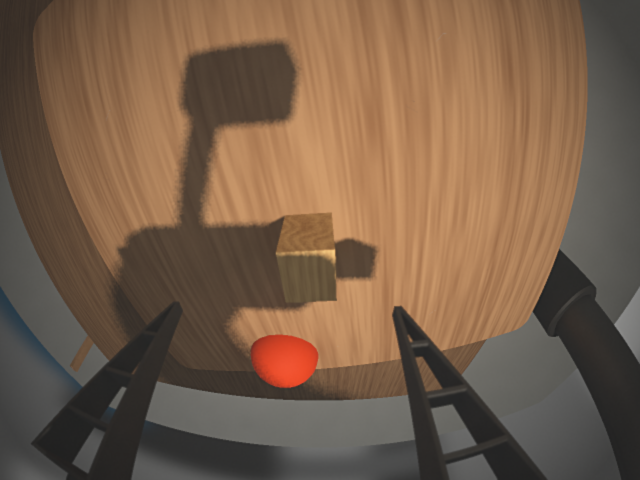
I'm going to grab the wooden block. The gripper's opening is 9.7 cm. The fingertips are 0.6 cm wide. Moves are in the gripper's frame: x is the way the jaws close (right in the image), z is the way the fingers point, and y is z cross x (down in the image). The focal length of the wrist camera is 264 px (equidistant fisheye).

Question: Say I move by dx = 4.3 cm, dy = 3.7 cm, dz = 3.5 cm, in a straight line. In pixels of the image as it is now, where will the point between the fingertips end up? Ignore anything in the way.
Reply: (362, 309)

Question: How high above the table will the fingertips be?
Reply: 3.9 cm

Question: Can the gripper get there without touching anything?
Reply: Yes

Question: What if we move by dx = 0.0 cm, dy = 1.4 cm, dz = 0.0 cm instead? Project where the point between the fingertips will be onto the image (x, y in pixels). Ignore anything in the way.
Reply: (284, 331)

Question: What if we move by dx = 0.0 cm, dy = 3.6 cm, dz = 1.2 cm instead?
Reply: (290, 339)
